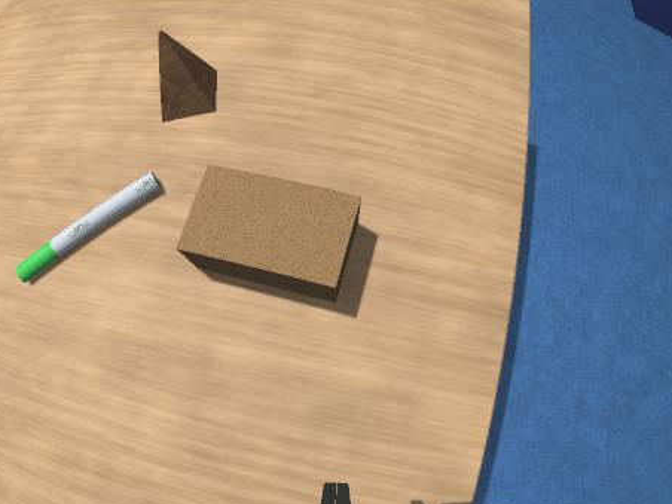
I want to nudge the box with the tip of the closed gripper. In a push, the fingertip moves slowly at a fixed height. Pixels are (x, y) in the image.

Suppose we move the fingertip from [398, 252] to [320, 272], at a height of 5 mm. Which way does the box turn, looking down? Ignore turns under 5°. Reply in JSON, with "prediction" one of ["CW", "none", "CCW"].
{"prediction": "CW"}
